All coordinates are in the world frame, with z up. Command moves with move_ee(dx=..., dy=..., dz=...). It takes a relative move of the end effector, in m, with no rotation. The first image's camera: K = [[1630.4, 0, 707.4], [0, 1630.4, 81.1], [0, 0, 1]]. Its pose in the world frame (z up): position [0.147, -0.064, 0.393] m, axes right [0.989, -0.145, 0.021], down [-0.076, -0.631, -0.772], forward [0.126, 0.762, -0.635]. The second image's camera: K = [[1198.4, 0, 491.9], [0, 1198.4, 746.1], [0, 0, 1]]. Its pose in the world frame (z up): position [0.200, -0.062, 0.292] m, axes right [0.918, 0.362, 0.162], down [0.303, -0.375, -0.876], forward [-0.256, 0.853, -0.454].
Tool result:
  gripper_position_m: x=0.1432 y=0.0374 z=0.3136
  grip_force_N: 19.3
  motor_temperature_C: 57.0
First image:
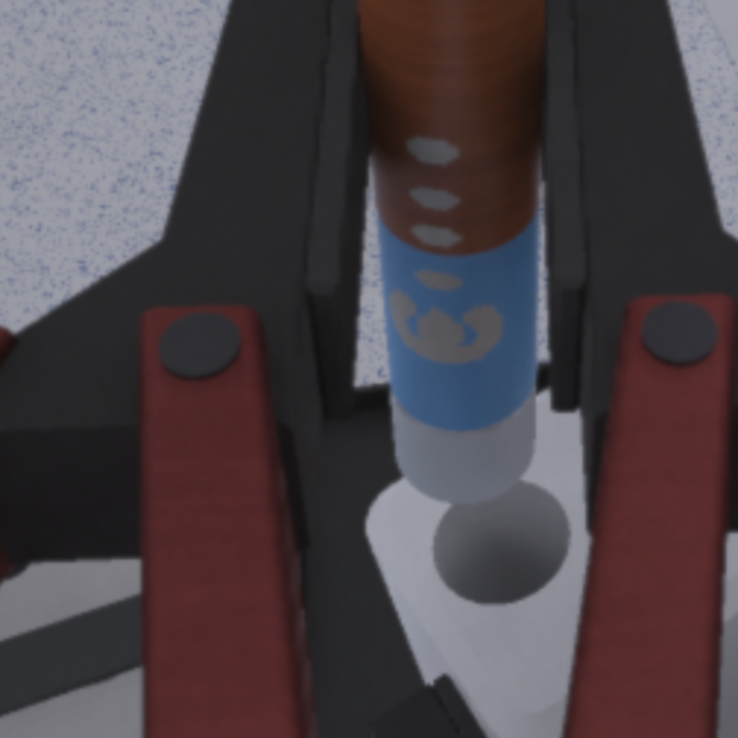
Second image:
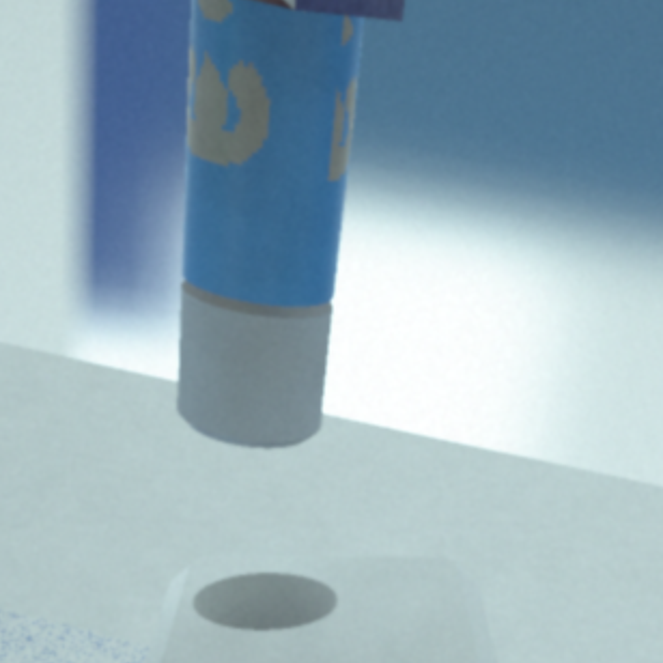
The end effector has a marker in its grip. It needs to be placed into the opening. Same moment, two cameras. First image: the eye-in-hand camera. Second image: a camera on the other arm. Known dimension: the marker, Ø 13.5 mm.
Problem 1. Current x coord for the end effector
0.1432 m
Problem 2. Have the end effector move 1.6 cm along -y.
move_ee(dx=0.0000, dy=-0.0160, dz=0.0000)
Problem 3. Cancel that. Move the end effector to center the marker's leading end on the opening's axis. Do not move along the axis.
move_ee(dx=0.0010, dy=-0.0002, dz=0.0001)
